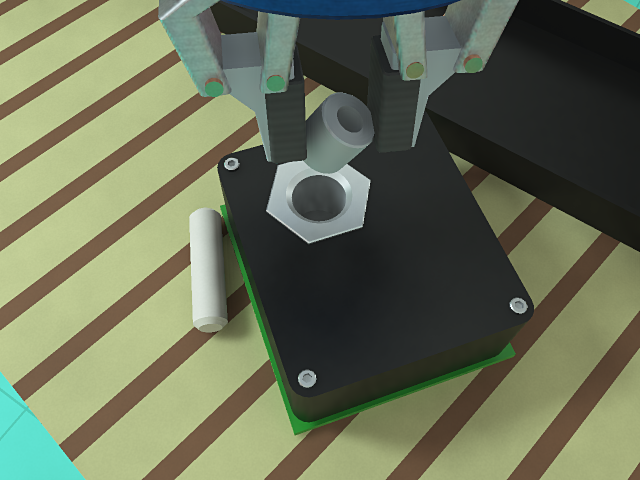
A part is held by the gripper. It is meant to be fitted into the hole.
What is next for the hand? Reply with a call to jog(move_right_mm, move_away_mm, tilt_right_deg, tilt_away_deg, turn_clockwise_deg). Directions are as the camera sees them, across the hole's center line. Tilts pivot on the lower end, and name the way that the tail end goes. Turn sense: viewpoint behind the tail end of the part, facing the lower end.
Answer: jog(-0.2, 1.3, -28, 5, 0)
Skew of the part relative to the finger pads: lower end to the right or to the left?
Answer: left
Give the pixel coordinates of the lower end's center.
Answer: (321, 147)
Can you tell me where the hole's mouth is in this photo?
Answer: (319, 194)
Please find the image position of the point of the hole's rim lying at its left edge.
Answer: (291, 193)
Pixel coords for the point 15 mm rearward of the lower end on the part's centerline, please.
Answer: (346, 122)
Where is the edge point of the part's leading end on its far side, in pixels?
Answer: (322, 123)
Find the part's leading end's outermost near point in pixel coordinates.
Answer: (319, 172)
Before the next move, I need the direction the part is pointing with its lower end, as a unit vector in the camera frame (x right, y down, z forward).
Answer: [-0.47, 0.34, 0.81]
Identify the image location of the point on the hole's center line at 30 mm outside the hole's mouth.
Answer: (320, 141)
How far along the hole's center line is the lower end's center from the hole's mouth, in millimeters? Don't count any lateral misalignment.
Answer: 28.7 mm
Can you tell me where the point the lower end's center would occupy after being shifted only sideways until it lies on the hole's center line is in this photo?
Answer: (320, 143)
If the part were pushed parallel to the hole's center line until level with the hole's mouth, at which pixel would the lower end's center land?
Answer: (319, 197)
